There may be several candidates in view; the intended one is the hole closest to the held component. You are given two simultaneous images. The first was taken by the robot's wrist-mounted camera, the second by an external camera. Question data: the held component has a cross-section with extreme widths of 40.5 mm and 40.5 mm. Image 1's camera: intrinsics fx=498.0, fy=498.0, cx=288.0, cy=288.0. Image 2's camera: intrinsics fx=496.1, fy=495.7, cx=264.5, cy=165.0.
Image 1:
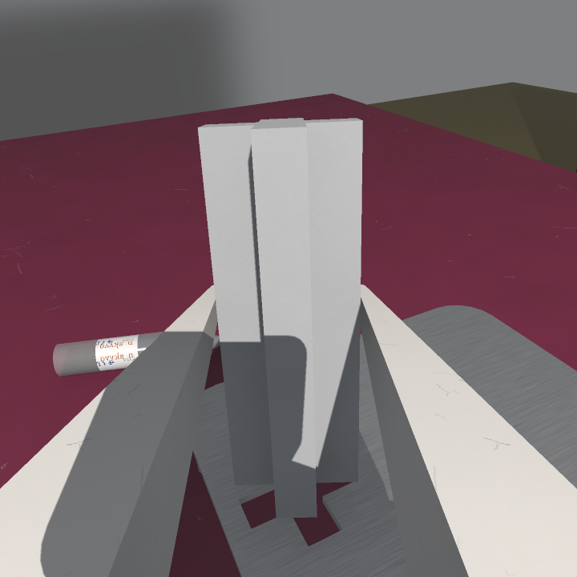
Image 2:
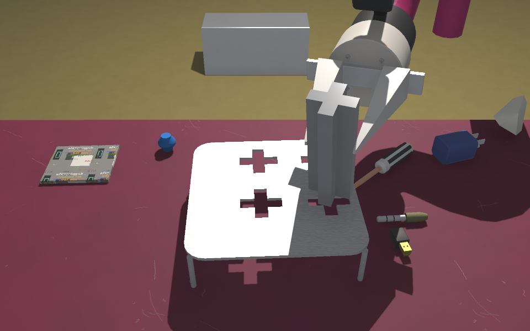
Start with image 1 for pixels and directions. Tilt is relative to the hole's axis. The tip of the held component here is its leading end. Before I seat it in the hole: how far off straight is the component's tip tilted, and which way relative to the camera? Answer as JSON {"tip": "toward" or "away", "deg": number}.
{"tip": "toward", "deg": 9.6}
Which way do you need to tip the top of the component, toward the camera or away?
toward
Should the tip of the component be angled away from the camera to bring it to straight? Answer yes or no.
yes
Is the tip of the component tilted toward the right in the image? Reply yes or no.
no
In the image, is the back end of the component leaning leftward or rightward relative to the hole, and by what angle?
Rightward, 1.5°
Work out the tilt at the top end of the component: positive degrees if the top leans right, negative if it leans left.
+1.5°
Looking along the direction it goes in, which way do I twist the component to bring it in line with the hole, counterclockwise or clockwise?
Twist it 24.9° counterclockwise.
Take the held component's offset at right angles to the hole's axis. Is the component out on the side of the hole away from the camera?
No
